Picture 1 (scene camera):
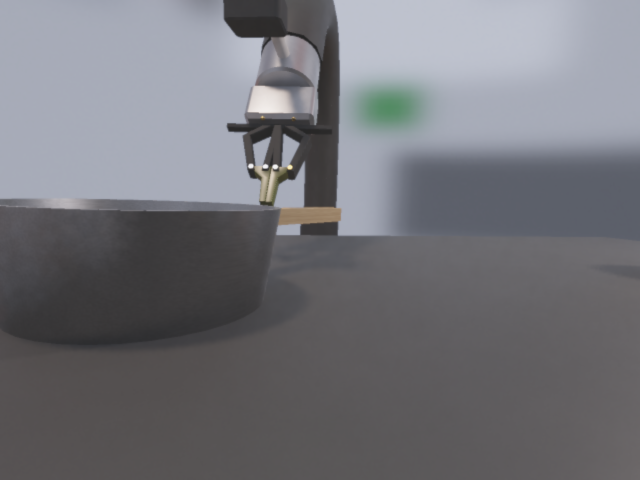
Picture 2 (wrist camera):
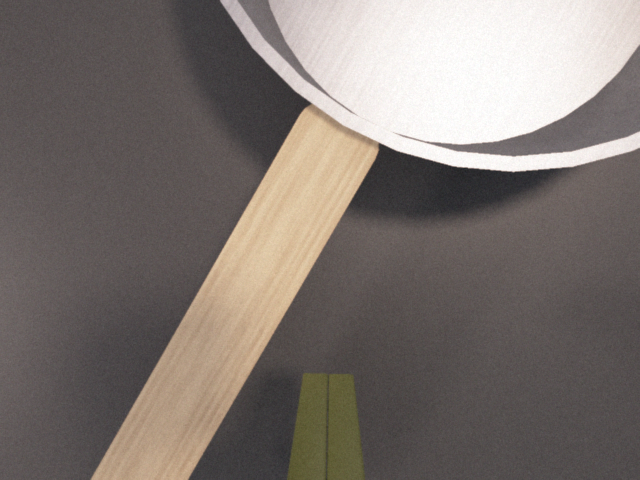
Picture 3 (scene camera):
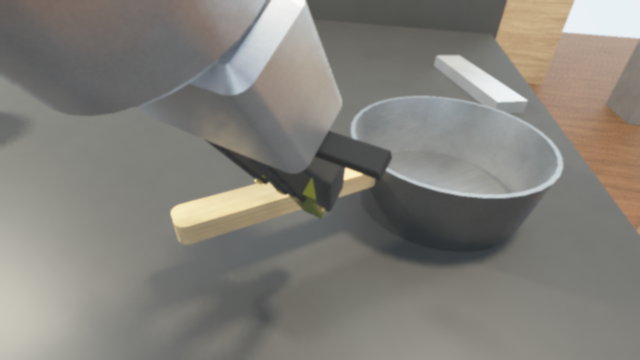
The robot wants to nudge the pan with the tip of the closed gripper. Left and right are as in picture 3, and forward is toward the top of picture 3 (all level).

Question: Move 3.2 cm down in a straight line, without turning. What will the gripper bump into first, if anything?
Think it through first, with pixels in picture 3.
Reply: Path of the gripper's tip: [316, 206] to [315, 243]
Height above the table: 5.9 cm to 2.7 cm
Nothing is in the way.
Answer: Nothing
